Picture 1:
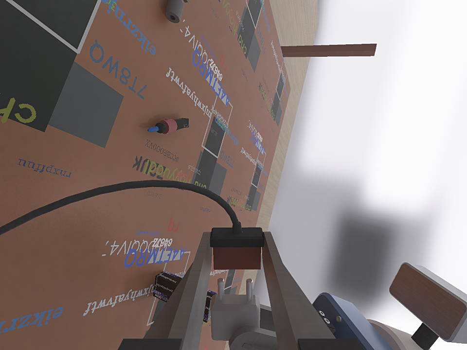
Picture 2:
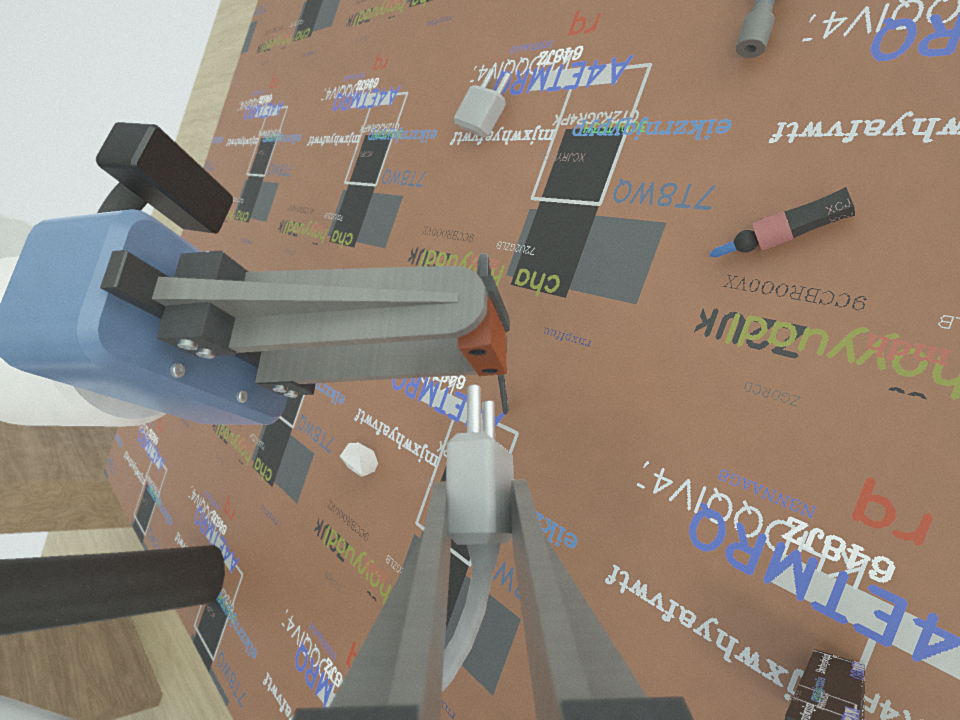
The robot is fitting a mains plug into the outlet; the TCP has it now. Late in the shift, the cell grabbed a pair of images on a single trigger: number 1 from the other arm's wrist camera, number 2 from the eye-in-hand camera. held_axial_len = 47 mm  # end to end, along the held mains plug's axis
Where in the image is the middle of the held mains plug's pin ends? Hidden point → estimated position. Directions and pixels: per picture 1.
(235, 279)
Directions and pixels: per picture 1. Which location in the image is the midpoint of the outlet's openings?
(237, 264)
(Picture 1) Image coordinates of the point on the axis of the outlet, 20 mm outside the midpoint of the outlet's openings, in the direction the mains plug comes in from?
(237, 290)
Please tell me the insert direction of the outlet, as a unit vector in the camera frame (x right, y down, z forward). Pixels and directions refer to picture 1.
[-0.01, -0.96, -0.28]
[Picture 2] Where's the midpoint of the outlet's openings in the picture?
(484, 362)
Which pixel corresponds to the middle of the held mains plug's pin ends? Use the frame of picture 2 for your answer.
(481, 394)
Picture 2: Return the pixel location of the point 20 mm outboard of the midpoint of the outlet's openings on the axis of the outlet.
(485, 420)
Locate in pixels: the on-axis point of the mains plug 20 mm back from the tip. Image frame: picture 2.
(482, 454)
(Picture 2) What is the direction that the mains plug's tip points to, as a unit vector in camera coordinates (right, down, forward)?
[-0.01, -0.94, 0.34]
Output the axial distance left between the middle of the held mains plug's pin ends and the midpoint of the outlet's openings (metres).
0.0106 m
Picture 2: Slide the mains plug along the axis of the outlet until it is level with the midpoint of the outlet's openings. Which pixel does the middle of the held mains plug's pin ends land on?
(480, 363)
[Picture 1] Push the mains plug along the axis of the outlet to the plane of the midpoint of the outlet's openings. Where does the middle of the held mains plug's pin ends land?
(235, 266)
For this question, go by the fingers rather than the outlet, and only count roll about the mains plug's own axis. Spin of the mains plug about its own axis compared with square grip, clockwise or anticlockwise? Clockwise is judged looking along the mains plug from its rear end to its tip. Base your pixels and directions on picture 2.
anticlockwise
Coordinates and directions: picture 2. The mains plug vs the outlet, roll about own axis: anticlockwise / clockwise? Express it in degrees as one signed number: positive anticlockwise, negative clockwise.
2
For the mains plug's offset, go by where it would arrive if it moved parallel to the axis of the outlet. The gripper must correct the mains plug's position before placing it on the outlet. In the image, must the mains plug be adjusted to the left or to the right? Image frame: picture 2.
To the right
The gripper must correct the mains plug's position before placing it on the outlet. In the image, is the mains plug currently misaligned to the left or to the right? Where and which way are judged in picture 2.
To the left
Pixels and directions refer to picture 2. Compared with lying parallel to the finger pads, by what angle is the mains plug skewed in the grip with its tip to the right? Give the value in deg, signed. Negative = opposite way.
1
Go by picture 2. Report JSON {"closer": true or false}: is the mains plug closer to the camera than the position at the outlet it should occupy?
{"closer": false}
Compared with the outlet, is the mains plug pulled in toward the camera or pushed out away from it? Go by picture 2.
Pushed out
